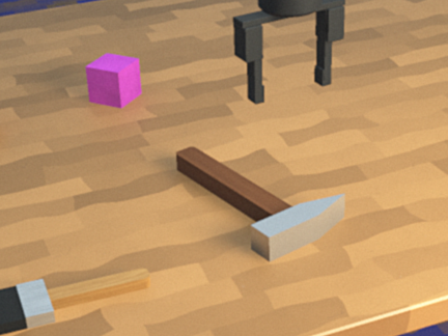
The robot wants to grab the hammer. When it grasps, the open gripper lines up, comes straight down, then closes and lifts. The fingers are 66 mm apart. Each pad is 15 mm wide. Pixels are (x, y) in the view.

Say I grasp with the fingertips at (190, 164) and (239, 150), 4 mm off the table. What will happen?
A finger hits the hammer on the way in.
